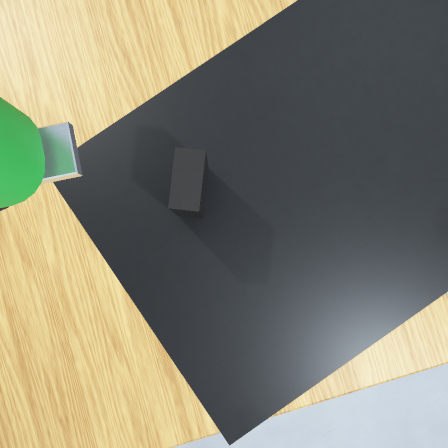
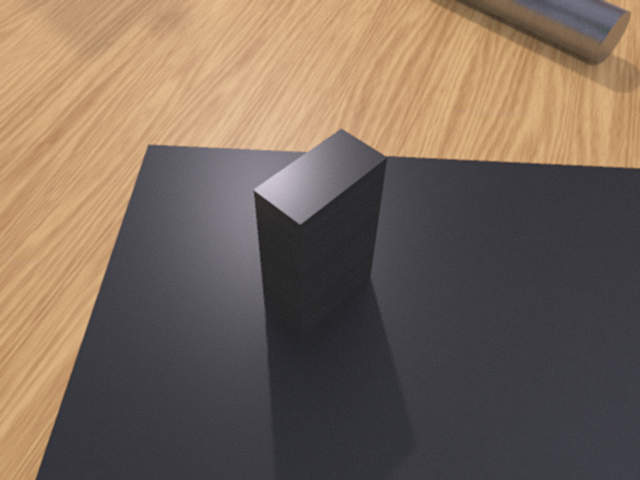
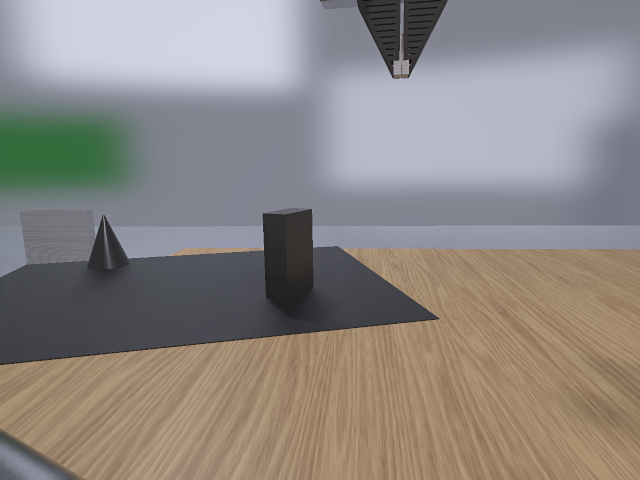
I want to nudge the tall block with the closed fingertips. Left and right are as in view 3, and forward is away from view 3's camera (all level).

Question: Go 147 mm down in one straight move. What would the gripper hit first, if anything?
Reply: Nothing
